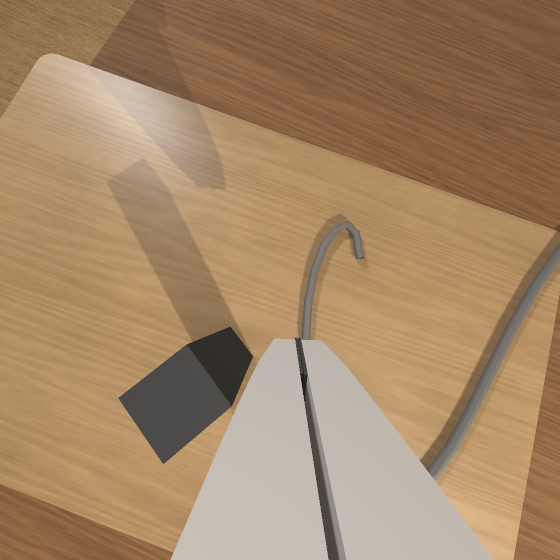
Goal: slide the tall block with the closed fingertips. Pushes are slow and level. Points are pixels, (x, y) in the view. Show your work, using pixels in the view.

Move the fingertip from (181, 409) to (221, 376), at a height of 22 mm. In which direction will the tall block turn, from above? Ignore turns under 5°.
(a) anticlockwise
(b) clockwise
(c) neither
Center of mass: (209, 369)
Looking along the push, its line passes 8 mm right of the center of mass.
Pushing on the right turns it counterclockwise.
Answer: a
